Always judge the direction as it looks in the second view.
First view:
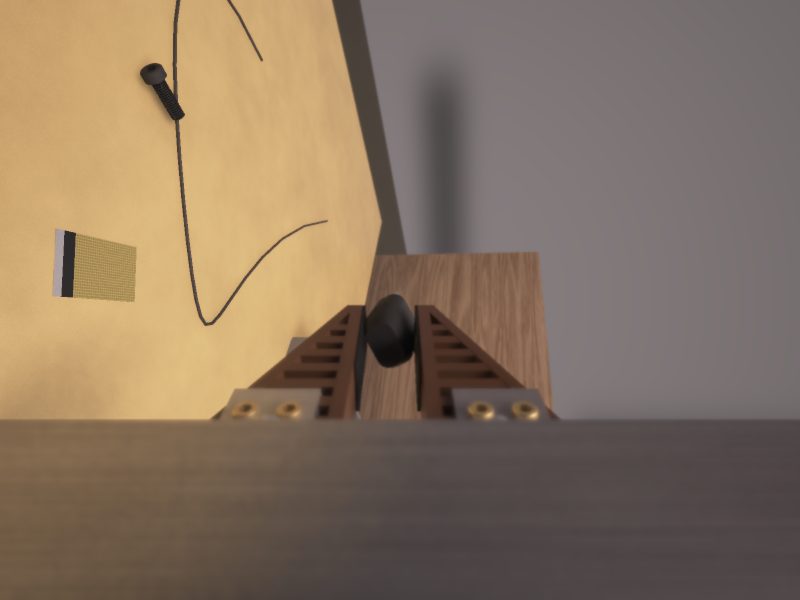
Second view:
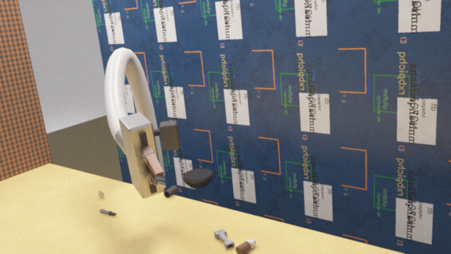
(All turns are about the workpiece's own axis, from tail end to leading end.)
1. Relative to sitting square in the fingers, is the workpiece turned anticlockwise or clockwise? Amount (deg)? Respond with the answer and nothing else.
28° clockwise
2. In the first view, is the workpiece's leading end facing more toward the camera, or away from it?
away
